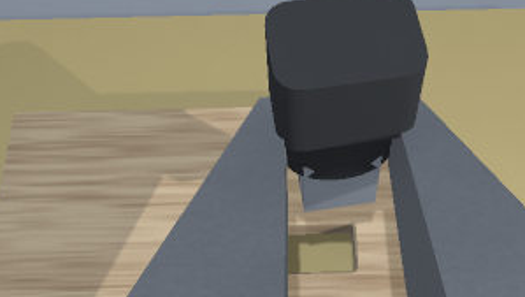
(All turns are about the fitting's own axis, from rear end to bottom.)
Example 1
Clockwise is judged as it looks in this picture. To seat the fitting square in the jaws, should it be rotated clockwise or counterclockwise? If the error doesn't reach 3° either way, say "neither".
clockwise
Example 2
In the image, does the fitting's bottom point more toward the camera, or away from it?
away
